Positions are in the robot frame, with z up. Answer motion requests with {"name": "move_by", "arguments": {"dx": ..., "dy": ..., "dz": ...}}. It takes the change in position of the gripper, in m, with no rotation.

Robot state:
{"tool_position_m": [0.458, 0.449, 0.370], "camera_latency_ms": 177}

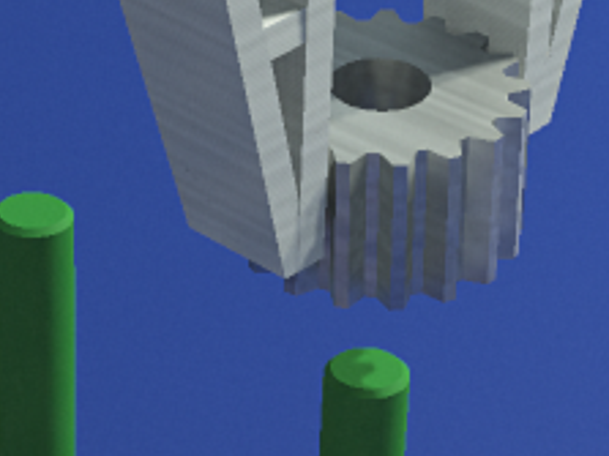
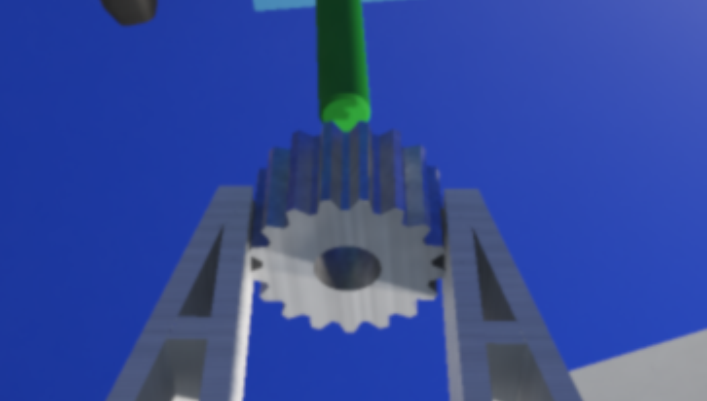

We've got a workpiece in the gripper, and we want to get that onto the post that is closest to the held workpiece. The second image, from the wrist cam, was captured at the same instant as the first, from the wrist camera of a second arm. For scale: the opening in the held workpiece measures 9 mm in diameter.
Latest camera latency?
177 ms
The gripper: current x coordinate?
0.458
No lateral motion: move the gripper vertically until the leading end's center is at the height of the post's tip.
{"name": "move_by", "arguments": {"dx": 0.000, "dy": 0.000, "dz": -0.016}}
